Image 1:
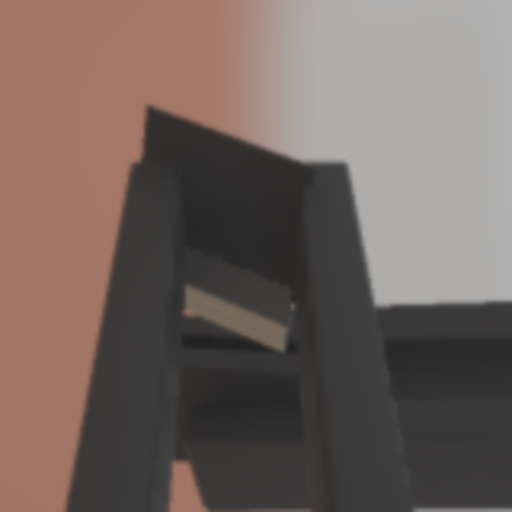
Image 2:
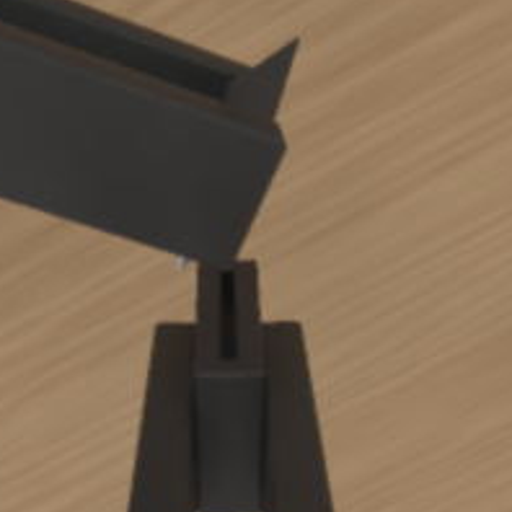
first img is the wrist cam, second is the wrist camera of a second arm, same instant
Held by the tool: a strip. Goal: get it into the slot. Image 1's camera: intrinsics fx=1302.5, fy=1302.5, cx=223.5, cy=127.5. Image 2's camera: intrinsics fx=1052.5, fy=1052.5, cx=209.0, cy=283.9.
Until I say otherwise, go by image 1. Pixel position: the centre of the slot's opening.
[264, 344]
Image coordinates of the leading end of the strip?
[205, 316]
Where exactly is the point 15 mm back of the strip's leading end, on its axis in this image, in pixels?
[217, 222]
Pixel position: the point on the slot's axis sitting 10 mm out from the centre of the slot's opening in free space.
[265, 299]
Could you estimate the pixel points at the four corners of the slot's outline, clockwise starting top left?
[176, 333], [354, 342], [354, 355], [175, 345]
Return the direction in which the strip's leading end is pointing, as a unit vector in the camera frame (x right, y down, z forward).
[-0.11, 0.86, 0.50]
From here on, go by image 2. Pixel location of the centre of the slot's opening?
[228, 311]
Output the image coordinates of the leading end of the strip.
[214, 235]
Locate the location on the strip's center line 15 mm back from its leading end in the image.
[241, 145]
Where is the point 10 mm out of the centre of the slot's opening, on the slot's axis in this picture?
[227, 248]
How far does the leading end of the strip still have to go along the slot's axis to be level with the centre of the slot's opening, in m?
0.0081 m
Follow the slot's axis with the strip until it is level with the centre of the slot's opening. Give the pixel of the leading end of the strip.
[215, 283]
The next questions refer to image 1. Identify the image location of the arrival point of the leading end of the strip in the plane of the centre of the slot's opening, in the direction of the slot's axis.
[206, 352]
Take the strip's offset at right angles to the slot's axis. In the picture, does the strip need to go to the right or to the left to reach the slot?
It needs to go to the right.
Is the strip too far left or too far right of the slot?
left
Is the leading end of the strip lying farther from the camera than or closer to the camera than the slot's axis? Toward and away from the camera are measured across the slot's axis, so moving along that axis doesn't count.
closer
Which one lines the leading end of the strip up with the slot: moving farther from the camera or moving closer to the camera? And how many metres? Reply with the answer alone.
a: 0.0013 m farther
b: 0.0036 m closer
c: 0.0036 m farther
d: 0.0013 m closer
a
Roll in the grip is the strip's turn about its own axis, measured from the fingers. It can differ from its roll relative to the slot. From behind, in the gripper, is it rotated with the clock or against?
with
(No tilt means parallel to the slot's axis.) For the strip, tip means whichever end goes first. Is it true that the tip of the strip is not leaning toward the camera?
No
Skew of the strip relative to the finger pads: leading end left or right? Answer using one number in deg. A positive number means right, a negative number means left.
-6.7
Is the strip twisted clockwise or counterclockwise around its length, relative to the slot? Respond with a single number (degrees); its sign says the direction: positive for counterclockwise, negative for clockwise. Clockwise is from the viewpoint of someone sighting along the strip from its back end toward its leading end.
-25.1
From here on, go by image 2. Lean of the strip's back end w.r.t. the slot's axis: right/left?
right
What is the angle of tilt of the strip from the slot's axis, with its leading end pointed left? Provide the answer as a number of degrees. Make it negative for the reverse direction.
14.9
